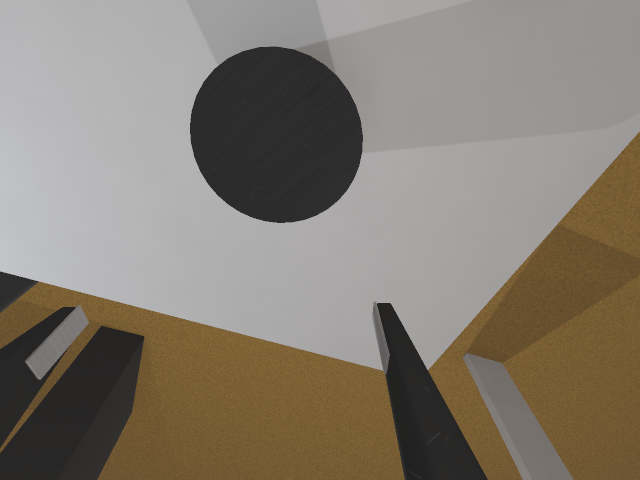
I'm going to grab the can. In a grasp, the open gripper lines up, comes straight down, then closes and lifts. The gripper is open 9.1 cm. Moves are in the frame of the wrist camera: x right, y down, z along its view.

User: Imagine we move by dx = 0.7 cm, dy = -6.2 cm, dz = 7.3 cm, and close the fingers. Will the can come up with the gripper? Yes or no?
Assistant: Yes
